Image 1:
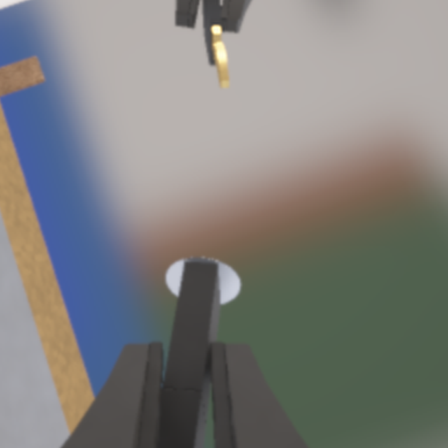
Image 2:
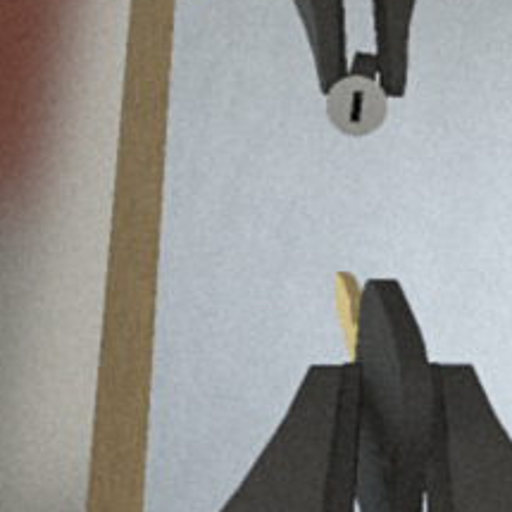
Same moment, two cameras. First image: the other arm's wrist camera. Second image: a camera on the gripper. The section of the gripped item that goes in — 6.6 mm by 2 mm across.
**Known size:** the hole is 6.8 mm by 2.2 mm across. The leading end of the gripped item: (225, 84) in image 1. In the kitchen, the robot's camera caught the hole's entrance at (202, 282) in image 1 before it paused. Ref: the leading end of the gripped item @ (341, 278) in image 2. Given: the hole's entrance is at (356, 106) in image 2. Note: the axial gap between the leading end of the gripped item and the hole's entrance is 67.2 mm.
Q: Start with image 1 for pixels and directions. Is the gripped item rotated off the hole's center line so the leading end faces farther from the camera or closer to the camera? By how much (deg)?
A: 2° closer
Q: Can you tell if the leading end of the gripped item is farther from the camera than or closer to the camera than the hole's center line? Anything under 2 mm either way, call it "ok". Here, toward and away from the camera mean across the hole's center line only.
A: farther
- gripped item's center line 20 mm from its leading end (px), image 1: (216, 40)
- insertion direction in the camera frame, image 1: [-0.13, 0.64, -0.75]
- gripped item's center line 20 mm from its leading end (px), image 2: (364, 349)
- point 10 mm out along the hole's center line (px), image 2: (353, 118)
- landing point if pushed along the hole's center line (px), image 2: (365, 145)
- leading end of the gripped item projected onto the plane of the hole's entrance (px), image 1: (190, 310)
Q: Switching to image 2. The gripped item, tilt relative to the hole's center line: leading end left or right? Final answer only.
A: left
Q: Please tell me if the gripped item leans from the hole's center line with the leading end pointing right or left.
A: left
